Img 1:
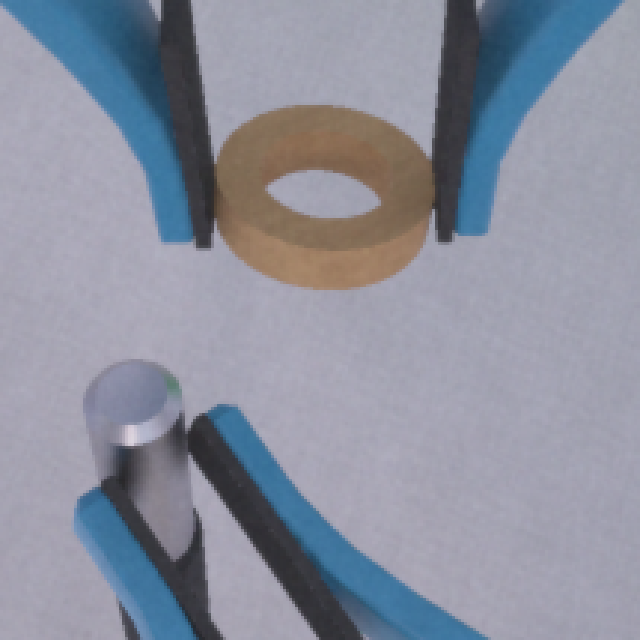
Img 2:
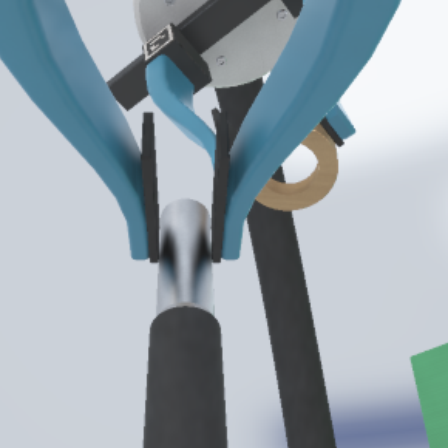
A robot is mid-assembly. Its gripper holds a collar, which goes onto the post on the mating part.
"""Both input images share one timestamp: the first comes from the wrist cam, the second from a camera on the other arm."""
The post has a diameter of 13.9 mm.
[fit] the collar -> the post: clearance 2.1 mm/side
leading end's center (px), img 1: (321, 213)
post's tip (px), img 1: (131, 393)
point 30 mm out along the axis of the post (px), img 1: (111, 266)
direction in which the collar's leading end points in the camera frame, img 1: [-0.10, 0.74, 0.66]
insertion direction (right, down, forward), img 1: [-0.04, 0.64, 0.77]
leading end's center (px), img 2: (288, 169)
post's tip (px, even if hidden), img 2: (185, 214)
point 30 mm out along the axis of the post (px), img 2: (185, 159)
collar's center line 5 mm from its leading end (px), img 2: (288, 161)
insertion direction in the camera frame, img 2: [0.00, 0.61, -0.79]
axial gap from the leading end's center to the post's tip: 19.2 mm
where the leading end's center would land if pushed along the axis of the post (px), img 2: (296, 206)
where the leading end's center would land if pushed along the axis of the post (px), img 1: (317, 293)
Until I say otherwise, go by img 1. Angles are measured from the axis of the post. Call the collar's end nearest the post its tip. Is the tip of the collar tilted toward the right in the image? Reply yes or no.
no
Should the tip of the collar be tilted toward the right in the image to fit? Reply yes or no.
yes
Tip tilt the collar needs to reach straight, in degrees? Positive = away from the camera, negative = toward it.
+8°
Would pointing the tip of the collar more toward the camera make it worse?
Yes
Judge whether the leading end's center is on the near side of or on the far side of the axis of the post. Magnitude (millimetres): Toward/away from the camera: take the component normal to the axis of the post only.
far side, 15.4 mm
